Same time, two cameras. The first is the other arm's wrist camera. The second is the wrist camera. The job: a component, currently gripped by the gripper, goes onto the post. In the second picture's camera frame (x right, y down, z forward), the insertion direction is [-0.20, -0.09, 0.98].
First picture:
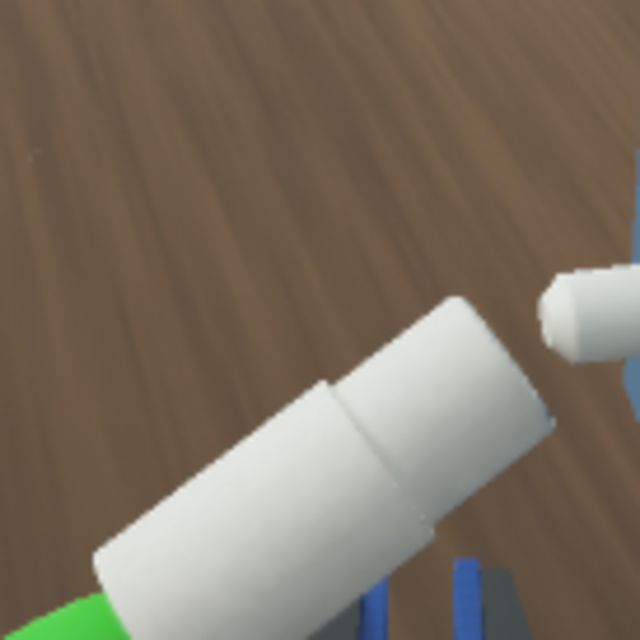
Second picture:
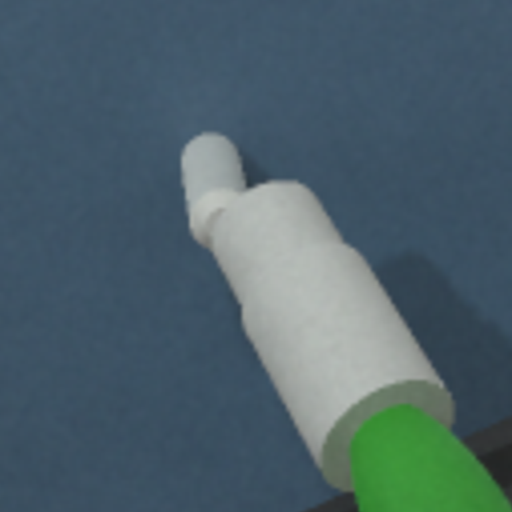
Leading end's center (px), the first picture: (506, 359)
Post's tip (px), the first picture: (545, 322)
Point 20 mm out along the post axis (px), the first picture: (226, 363)
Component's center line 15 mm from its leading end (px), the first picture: (305, 513)
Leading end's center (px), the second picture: (264, 225)
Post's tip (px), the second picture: (222, 224)
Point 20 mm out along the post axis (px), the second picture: (237, 295)
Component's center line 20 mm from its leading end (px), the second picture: (356, 382)
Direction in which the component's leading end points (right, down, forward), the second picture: [-0.46, -0.47, 0.75]
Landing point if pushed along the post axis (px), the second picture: (261, 214)
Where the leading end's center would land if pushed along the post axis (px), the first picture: (559, 352)
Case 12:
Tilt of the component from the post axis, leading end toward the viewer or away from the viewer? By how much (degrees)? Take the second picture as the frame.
28° toward
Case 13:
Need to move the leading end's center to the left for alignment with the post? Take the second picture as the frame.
Yes
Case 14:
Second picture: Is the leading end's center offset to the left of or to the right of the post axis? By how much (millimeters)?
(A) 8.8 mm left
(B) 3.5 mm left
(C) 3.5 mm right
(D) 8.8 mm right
C
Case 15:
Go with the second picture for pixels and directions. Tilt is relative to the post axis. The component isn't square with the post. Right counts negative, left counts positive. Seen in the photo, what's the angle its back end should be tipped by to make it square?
11°
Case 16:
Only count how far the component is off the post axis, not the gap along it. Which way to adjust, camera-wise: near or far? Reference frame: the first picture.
Far.
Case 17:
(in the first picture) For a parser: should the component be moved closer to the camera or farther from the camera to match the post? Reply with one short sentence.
It should be moved farther from the camera.
